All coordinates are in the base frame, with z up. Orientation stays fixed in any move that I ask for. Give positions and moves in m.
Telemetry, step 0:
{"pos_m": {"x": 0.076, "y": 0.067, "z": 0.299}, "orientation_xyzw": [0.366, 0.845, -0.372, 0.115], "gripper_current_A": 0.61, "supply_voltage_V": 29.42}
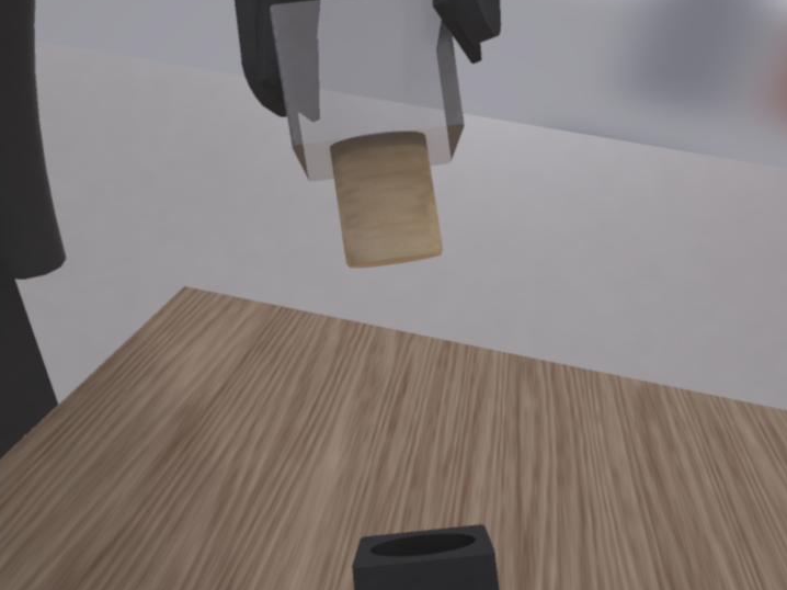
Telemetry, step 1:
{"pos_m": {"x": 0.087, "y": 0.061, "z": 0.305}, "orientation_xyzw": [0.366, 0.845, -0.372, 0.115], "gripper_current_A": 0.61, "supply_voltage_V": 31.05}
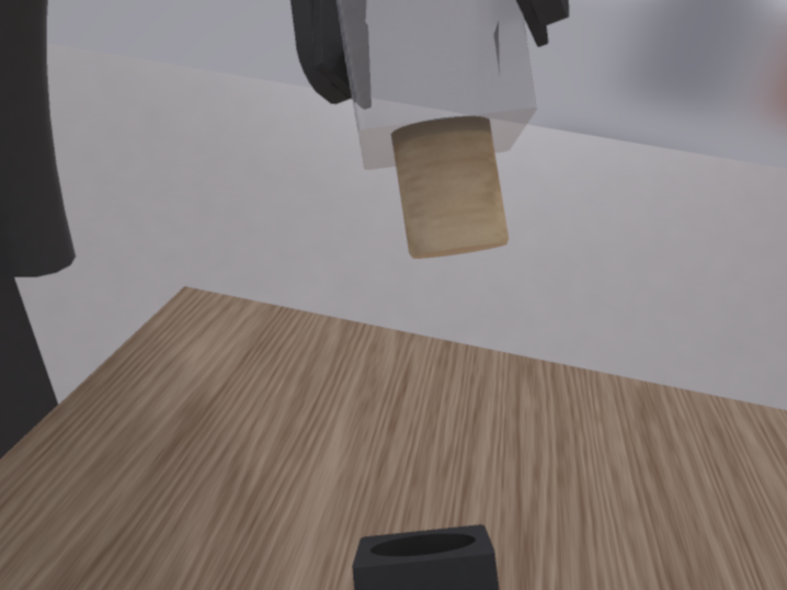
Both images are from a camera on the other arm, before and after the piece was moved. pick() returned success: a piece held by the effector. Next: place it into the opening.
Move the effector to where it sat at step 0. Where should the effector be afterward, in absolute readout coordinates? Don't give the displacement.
{"x": 0.076, "y": 0.067, "z": 0.299}
